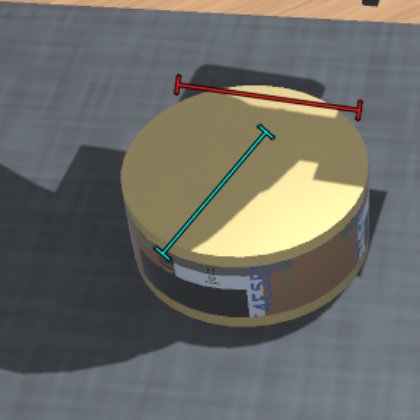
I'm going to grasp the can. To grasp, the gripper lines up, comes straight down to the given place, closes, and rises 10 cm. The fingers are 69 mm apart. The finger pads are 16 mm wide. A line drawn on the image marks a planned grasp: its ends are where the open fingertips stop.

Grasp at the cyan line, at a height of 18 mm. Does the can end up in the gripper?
No.
